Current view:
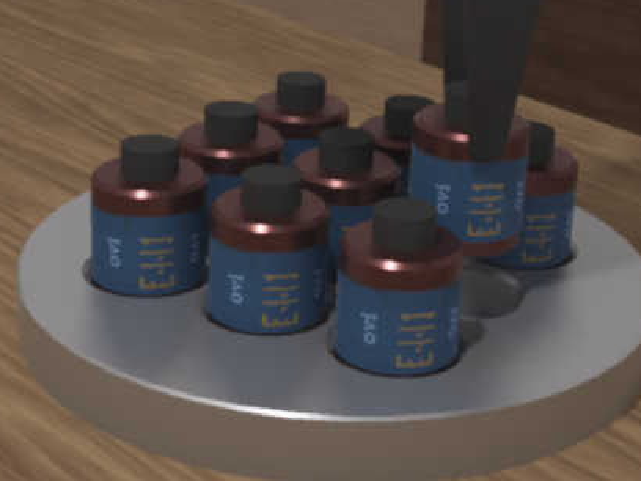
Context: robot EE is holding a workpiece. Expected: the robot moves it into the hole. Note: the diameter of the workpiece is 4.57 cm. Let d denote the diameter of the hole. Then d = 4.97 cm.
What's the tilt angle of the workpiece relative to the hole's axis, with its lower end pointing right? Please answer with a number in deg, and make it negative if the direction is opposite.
0
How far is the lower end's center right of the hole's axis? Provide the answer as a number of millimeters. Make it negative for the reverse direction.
-1.4
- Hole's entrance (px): (461, 290)
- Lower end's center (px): (462, 237)
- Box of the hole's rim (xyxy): [400, 265, 522, 317]
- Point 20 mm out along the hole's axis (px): (465, 245)
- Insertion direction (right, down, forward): [-0.07, 0.94, 0.34]
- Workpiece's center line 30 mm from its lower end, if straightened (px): (468, 167)
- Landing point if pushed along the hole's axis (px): (458, 289)
